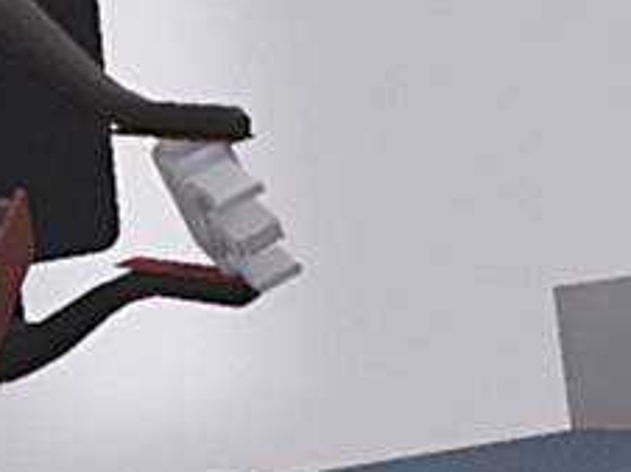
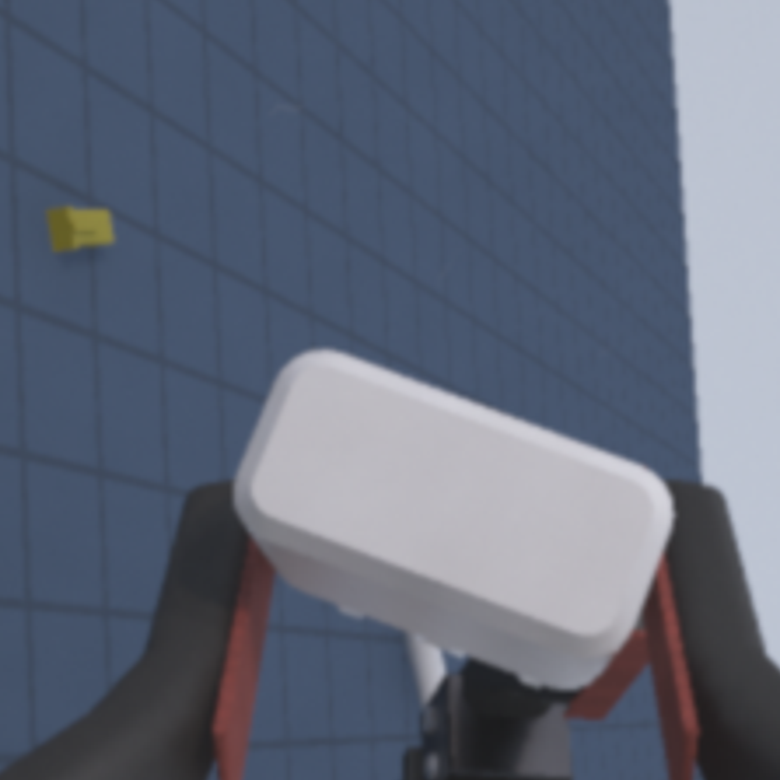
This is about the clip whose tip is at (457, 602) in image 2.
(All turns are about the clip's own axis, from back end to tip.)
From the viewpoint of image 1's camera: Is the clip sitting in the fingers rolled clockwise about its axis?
no
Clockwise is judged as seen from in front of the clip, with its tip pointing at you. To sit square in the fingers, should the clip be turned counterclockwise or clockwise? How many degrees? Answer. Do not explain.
clockwise, 21 degrees
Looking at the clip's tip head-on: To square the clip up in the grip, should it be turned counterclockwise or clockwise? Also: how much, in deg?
clockwise, 21 degrees
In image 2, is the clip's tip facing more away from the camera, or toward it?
away
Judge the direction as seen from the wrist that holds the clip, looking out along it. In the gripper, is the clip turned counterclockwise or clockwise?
clockwise
